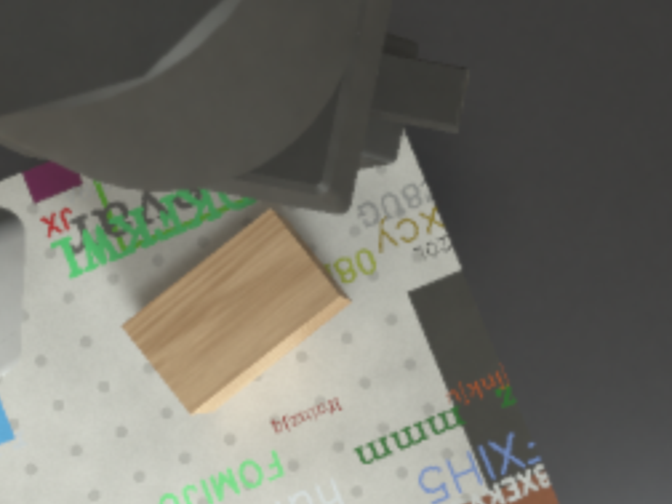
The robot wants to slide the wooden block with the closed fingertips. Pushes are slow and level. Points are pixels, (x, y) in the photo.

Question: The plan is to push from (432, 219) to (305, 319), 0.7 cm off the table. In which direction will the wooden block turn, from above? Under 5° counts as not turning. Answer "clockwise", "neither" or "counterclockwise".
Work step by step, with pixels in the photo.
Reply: In the photo, it goes mostly left.
The center of mass is at (241, 313).
The push's line passes below the center of mass.
Pushing left, below the center of mass, turns it clockwise.
Answer: clockwise
